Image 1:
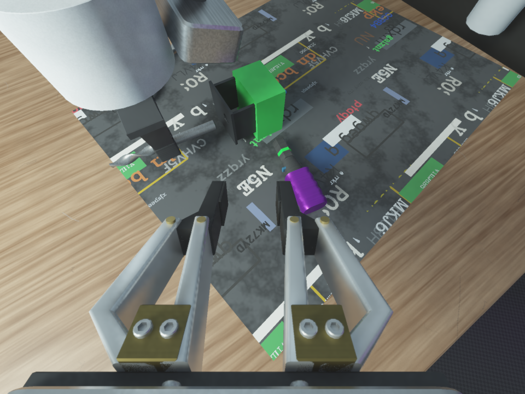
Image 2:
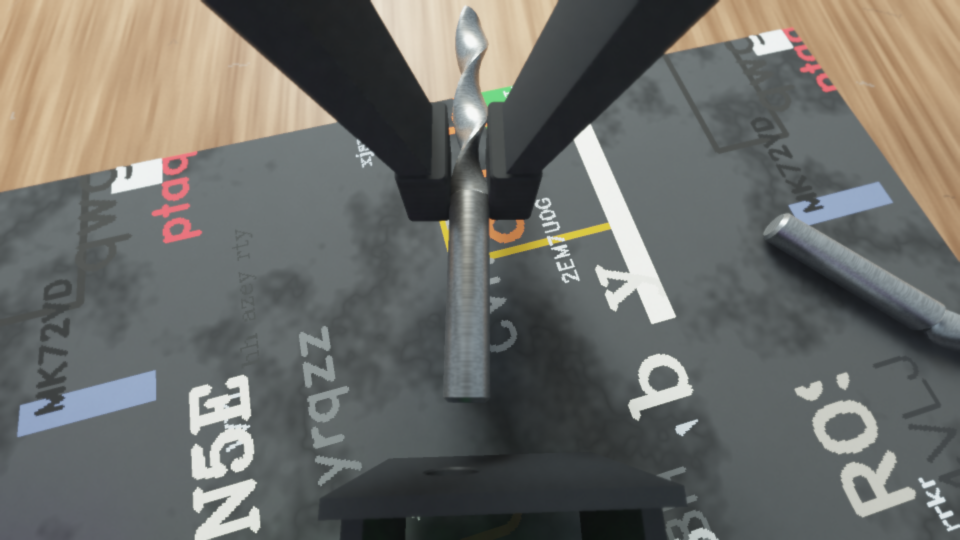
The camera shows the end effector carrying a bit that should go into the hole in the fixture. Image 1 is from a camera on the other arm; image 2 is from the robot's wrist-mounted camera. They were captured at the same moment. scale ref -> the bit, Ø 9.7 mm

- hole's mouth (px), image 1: [225, 118]
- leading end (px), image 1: [214, 124]
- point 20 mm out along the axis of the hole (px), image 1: [207, 126]
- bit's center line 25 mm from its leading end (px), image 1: [192, 133]
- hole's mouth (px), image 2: [452, 471]
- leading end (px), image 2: [466, 402]
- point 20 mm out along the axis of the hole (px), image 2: [452, 360]
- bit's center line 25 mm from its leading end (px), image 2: [468, 285]
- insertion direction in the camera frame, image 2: [0.03, 0.94, -0.33]
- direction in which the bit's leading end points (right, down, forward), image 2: [0.00, 0.95, -0.33]
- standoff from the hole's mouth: 11.9 mm
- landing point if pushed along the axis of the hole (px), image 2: [467, 467]
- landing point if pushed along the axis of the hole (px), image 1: [225, 119]

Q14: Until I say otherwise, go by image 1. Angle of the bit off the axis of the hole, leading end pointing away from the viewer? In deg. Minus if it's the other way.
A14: -1.2

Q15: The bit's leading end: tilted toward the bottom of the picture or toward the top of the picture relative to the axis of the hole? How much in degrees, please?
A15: 1.4 degrees down

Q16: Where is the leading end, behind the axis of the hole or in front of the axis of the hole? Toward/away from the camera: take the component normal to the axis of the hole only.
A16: behind
